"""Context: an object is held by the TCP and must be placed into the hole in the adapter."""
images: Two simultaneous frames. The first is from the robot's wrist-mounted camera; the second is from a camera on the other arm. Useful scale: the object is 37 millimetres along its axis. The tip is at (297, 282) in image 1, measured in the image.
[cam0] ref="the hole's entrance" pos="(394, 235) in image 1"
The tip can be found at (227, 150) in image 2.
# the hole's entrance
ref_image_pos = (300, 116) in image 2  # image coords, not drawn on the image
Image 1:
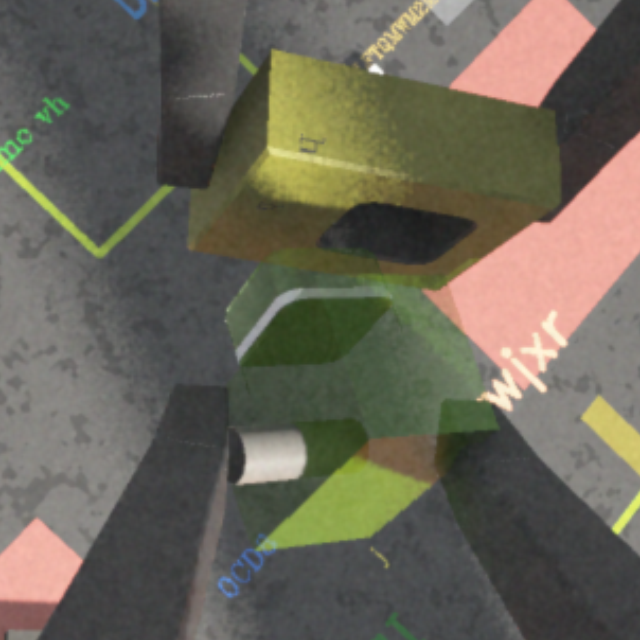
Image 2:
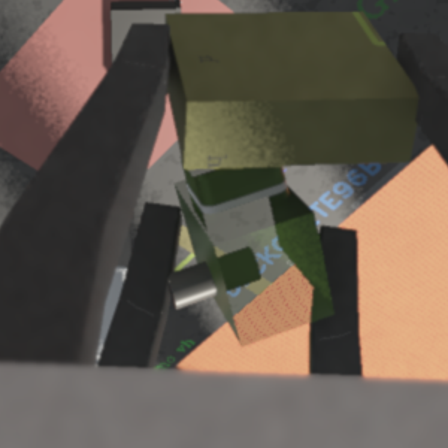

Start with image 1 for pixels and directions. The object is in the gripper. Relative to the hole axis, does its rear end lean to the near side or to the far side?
near side

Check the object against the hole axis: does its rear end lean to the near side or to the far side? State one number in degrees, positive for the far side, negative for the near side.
-8

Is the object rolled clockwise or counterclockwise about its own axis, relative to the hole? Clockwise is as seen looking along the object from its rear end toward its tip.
clockwise

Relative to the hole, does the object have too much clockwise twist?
Yes.

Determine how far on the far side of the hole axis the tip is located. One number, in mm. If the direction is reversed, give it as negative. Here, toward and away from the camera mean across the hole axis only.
-4.0

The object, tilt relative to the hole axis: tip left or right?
left

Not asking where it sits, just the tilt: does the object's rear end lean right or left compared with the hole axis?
right

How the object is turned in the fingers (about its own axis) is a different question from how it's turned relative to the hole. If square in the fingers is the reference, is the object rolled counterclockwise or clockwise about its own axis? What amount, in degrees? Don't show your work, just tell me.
clockwise, 22 deg

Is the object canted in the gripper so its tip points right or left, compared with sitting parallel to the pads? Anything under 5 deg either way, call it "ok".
left
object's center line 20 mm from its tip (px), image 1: (335, 393)
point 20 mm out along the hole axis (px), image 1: (392, 353)
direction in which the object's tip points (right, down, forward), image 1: [-0.27, -0.89, 0.36]
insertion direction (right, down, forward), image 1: [0.04, -0.97, 0.23]
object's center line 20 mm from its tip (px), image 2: (246, 229)
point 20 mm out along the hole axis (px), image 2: (291, 190)
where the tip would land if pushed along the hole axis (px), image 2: (230, 113)
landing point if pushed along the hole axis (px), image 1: (299, 224)
